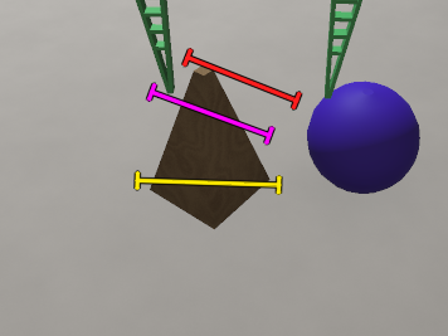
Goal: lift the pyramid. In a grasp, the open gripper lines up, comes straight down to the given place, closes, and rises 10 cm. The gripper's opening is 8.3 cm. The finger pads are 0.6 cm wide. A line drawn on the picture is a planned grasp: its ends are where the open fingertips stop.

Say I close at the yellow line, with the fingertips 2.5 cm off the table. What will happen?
It slips out as the fingers close.
